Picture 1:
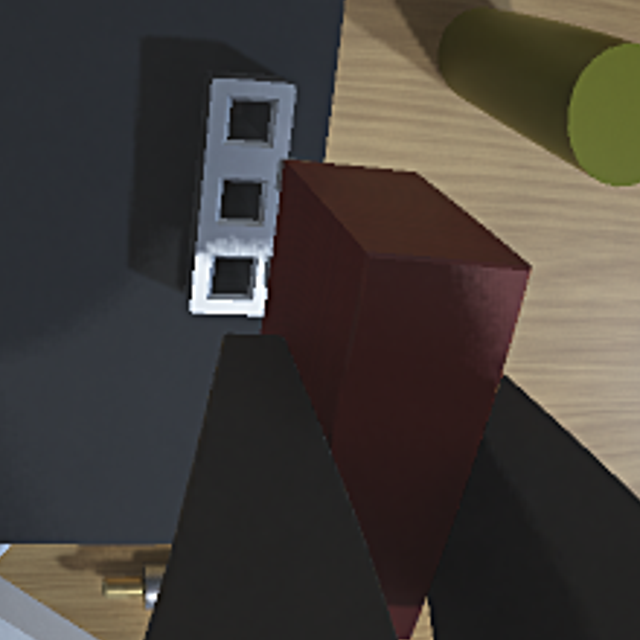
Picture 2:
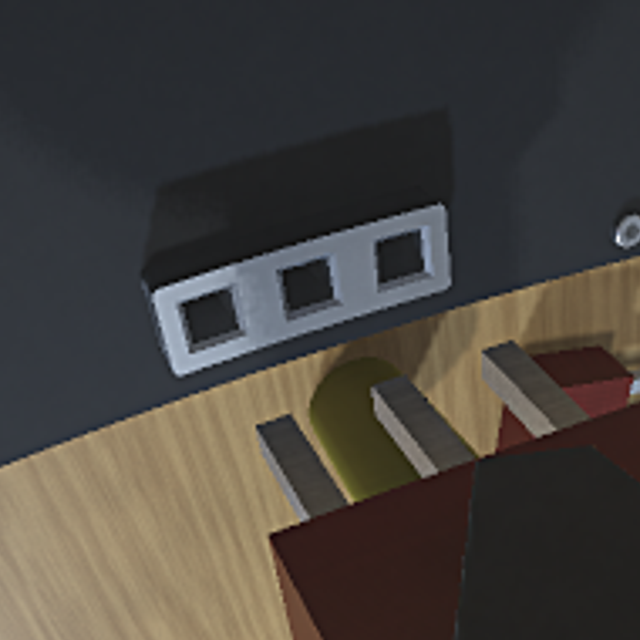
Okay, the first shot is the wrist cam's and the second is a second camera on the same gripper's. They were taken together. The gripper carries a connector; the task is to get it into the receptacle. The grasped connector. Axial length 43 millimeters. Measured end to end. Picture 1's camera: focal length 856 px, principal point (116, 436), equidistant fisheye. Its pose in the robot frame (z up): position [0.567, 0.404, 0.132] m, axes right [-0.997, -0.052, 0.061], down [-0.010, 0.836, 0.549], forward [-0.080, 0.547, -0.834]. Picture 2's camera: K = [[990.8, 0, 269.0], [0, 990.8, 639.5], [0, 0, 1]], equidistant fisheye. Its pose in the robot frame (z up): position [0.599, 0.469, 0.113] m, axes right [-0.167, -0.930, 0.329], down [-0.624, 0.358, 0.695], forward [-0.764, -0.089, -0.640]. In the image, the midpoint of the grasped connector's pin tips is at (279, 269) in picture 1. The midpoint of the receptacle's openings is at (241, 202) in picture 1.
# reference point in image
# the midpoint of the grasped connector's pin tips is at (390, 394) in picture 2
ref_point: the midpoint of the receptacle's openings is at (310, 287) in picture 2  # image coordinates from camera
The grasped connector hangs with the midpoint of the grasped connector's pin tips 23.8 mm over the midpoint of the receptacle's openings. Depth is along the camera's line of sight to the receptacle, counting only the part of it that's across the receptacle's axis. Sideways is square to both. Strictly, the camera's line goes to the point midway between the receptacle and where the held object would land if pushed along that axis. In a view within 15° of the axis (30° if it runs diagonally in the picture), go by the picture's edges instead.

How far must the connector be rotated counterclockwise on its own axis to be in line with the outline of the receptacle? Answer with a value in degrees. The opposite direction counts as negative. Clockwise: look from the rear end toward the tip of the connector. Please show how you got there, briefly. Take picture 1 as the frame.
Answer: Across its tip, its midline runs from (264, 269) to (293, 270)
Matched to the receptacle, that would run from (264, 269) to (293, 270)
So it's rolled about 0°
Final answer: 0
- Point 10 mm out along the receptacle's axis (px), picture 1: (256, 225)
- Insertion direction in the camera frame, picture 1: [-0.06, -0.55, 0.83]
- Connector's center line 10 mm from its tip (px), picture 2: (435, 452)
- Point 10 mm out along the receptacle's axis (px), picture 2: (343, 326)
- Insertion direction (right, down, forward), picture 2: [-0.33, -0.69, 0.64]
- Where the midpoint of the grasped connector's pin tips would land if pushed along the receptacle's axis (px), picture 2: (303, 289)
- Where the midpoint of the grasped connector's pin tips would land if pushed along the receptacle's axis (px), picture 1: (241, 207)

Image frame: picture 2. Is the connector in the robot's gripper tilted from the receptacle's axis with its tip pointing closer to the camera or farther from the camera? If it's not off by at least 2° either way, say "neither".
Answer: neither
